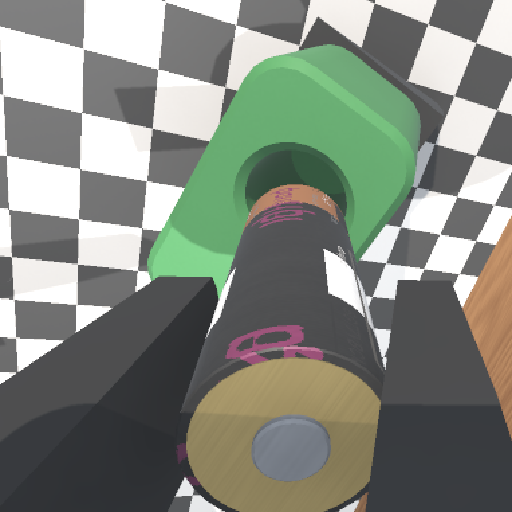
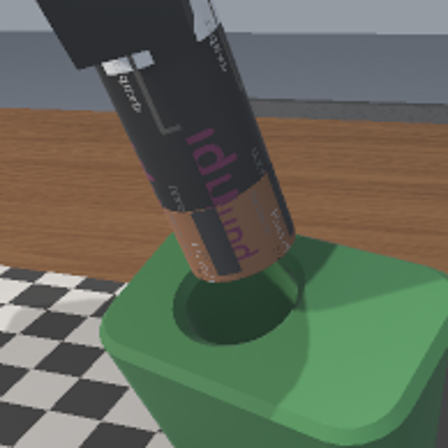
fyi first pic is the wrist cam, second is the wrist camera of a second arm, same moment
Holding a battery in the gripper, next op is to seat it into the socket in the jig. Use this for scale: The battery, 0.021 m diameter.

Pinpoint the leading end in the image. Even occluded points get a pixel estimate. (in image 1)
[297, 233]
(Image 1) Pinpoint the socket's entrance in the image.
[294, 204]
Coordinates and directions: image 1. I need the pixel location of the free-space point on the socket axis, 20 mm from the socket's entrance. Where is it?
[270, 236]
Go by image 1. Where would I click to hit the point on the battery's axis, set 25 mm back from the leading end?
[296, 275]
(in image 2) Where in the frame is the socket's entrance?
[237, 292]
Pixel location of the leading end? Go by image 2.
[243, 249]
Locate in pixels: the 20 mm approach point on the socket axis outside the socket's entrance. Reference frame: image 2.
[205, 217]
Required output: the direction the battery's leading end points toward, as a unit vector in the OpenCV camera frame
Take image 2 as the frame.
[0.32, 0.74, 0.59]
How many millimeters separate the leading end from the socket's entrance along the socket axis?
8.5 mm
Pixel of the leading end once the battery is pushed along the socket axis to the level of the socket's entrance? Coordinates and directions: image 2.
[255, 279]
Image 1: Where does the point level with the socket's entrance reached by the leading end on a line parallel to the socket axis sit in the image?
[305, 219]
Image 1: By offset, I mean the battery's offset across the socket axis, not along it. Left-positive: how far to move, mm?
2.2 mm
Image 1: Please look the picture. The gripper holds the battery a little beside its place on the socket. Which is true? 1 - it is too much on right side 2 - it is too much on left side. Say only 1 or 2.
1
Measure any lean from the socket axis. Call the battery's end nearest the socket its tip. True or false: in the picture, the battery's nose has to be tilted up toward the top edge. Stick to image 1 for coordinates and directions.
True
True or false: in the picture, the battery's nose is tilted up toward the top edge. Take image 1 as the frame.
False
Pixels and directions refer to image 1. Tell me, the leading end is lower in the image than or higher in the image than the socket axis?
Lower
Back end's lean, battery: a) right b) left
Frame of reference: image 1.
a
